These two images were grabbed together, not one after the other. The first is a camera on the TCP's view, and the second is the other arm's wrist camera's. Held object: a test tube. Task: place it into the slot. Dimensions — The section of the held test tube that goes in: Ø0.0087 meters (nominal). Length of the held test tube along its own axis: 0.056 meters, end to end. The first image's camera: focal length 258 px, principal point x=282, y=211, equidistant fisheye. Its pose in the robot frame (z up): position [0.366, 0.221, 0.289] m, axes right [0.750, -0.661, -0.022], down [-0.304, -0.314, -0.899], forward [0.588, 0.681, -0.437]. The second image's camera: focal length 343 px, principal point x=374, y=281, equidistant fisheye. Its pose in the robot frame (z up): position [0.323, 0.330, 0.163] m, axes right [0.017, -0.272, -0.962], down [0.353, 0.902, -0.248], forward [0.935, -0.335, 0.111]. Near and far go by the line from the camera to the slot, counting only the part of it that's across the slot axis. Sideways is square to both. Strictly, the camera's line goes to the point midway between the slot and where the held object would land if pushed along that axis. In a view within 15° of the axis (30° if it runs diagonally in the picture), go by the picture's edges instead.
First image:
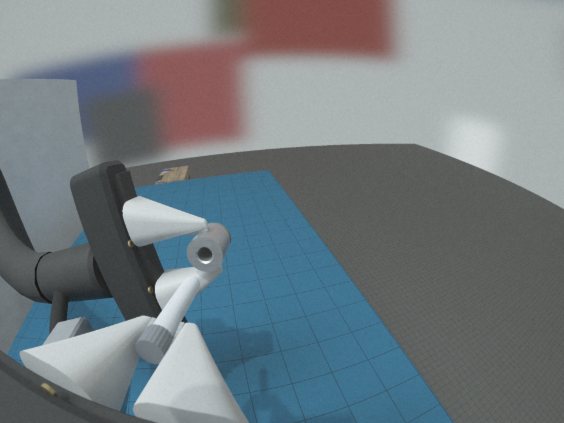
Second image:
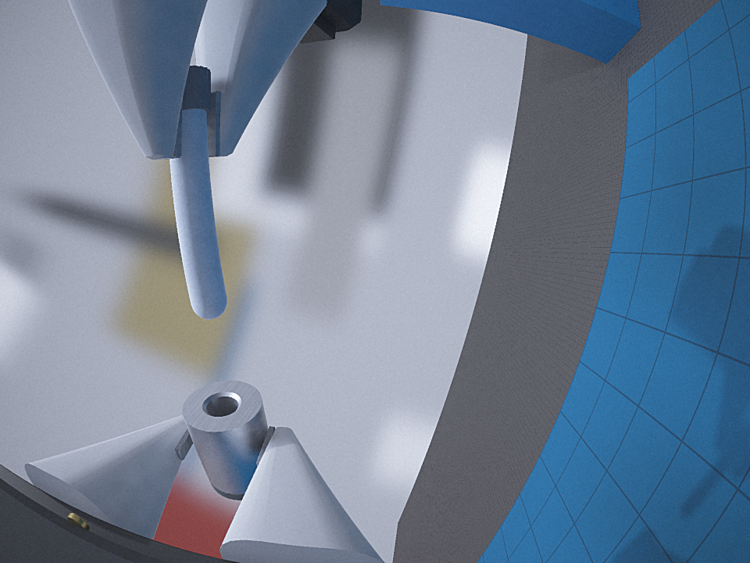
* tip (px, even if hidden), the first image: x=193, y=280
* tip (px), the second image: x=212, y=317

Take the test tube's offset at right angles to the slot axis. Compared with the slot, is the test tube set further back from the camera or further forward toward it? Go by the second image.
Further forward

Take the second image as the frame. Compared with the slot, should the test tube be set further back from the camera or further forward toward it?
Further back
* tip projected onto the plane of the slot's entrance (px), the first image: x=206, y=259
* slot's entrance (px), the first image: x=204, y=255

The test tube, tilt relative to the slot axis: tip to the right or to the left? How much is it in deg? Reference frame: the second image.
2 degrees right

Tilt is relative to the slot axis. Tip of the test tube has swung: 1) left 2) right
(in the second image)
2
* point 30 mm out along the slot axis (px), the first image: x=189, y=280
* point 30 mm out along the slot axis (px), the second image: x=198, y=299
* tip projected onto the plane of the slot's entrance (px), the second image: x=231, y=405

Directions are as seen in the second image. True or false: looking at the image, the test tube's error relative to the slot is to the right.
True

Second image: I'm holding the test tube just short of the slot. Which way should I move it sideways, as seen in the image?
Left.

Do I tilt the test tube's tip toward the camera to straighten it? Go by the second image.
No.

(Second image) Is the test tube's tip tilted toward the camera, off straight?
Yes.
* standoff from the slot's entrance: 26 mm
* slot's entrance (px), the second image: x=221, y=403
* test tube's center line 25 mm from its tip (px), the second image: x=194, y=209

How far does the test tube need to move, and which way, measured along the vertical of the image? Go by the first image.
3 mm toward the top

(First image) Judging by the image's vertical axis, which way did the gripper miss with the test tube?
Down
